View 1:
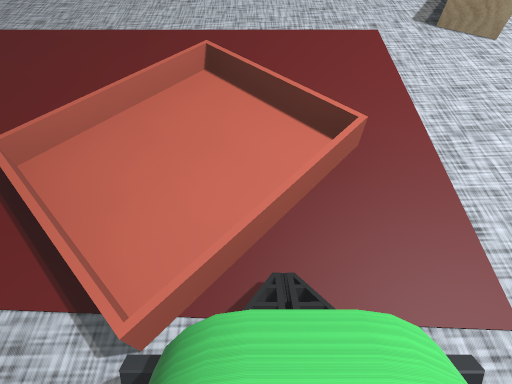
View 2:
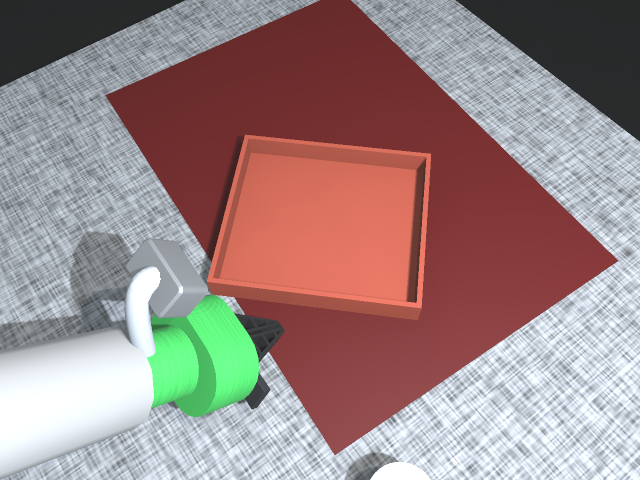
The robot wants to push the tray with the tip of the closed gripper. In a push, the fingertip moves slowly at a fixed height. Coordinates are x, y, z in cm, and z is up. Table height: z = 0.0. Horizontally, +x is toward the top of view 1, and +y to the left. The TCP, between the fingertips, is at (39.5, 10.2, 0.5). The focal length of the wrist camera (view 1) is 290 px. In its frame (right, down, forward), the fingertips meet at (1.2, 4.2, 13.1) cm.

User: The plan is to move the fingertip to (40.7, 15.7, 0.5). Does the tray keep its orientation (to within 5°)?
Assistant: No
